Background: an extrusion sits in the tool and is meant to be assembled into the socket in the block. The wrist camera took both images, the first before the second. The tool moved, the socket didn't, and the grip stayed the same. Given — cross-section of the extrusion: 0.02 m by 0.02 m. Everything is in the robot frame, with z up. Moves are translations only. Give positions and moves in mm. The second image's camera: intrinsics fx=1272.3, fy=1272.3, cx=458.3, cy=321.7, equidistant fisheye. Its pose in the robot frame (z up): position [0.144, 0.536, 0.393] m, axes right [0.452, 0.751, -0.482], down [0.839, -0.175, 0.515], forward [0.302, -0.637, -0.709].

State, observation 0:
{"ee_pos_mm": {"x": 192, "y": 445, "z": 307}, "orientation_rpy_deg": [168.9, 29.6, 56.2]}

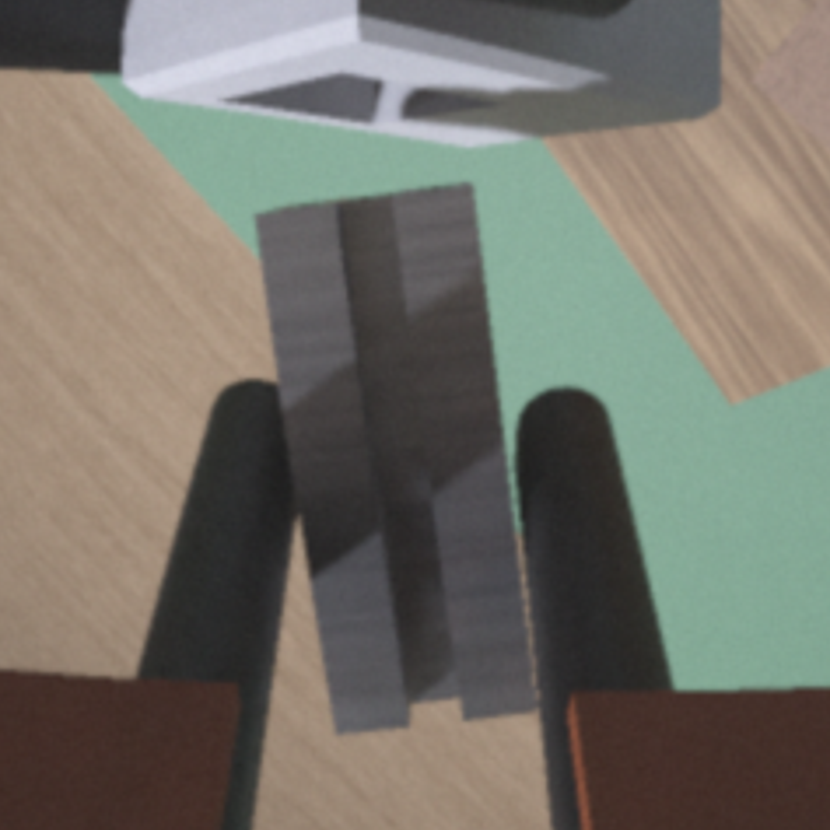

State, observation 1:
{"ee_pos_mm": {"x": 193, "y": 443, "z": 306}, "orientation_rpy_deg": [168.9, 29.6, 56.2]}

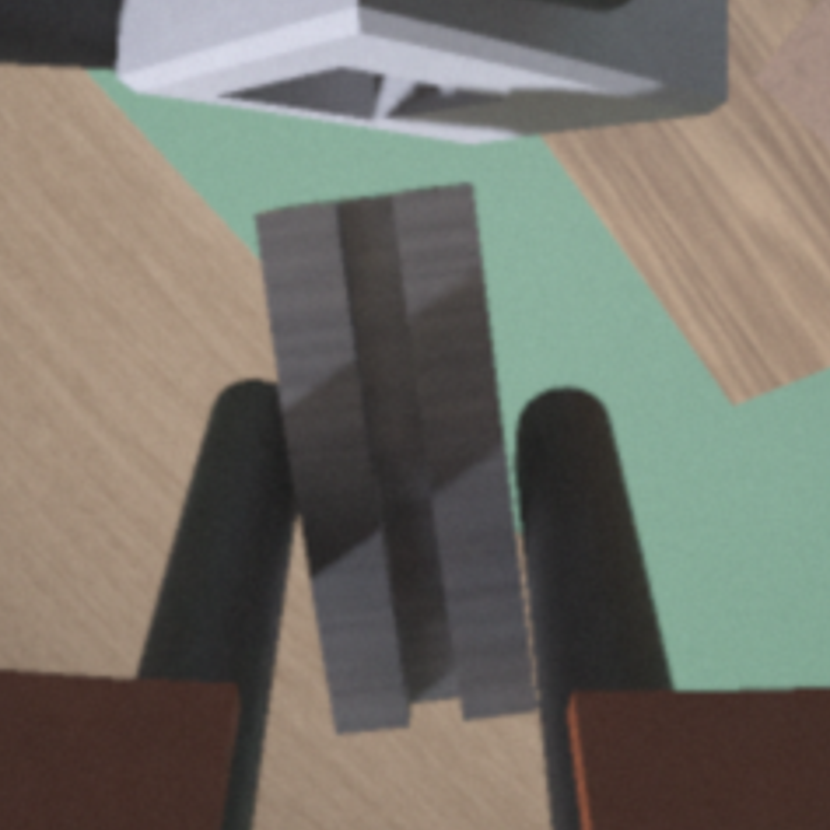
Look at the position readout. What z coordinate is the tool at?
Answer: 306 mm

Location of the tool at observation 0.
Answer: {"x": 192, "y": 445, "z": 307}

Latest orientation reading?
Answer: [168.9, 29.6, 56.2]
